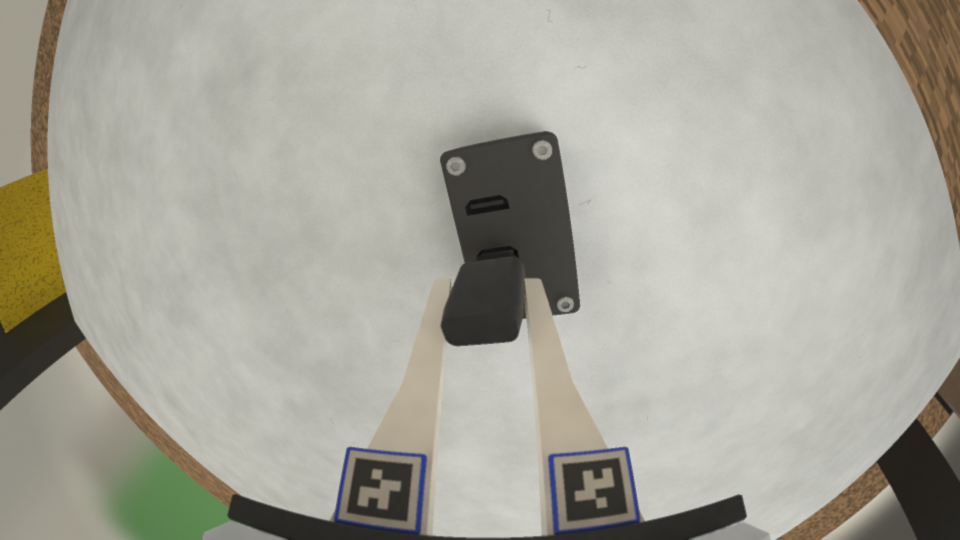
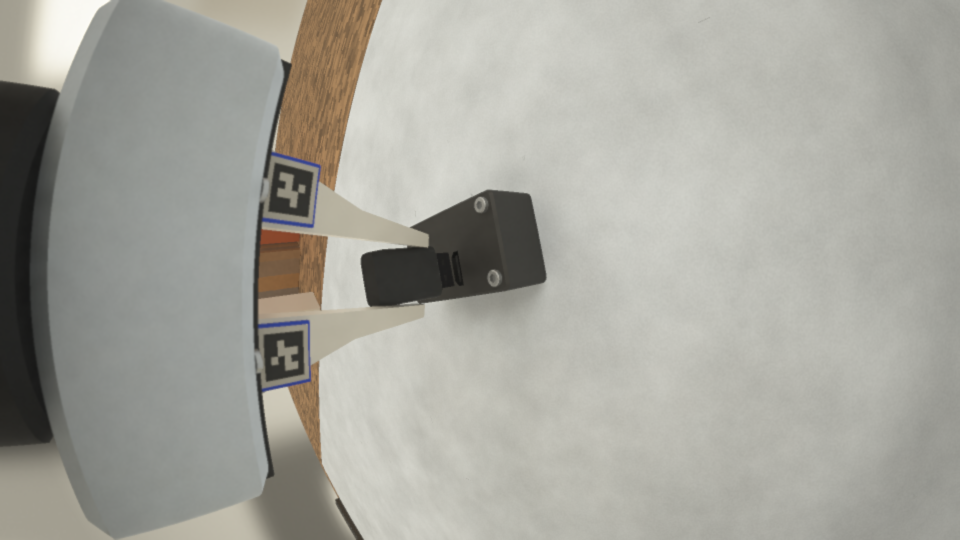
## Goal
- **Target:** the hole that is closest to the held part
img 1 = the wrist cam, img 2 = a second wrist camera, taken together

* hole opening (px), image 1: [497, 254]
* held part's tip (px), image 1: [495, 259]
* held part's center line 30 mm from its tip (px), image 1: [483, 312]
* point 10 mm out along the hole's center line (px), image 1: [493, 265]
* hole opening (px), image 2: [457, 268]
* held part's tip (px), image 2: [448, 269]
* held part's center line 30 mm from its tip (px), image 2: [387, 277]
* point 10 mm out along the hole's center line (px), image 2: [437, 271]
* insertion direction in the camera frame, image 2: [0.73, -0.10, 0.68]
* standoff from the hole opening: 4.6 mm
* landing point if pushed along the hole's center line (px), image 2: [456, 268]
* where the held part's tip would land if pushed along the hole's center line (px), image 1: [496, 254]
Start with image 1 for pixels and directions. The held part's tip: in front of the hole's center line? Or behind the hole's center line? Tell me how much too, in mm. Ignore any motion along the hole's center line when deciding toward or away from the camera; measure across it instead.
in front, 0.1 mm
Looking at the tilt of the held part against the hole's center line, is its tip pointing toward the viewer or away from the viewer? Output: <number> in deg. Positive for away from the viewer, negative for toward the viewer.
-5.3
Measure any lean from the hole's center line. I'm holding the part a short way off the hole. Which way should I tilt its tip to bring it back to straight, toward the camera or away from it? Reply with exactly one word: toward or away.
away
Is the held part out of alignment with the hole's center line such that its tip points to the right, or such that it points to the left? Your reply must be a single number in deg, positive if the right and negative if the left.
-2.2
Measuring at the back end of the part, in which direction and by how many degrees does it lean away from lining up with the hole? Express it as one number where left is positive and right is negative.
-2.2°
